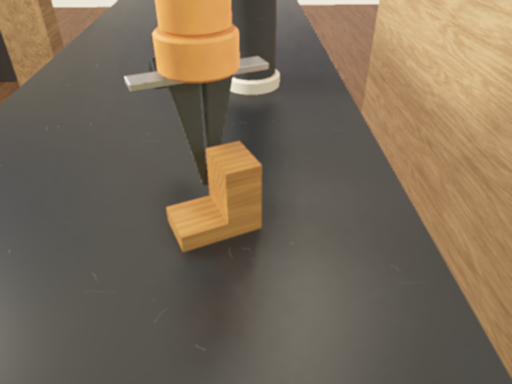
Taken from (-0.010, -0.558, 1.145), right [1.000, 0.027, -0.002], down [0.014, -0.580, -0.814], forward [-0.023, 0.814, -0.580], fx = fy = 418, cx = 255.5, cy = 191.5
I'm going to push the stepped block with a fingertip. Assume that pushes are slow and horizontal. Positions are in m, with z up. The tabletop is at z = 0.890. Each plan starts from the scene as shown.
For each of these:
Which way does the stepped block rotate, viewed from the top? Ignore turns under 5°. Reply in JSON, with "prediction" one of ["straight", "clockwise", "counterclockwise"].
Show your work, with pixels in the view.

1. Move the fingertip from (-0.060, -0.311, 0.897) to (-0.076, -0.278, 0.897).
Center of mass: (225, 197)
Path: (204, 261) to (190, 235)
Looking along the push, its line passes 0.039 m left of the center of mass.
Pushing on the left turns it clockwise.
Answer: {"prediction": "clockwise"}

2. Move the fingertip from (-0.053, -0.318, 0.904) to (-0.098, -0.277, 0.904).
Center of mass: (225, 197)
Path: (210, 261) to (165, 227)
Looking along the push, its line passes 0.055 m left of the center of mass.
Pushing on the left turns it clockwise.
Answer: {"prediction": "clockwise"}
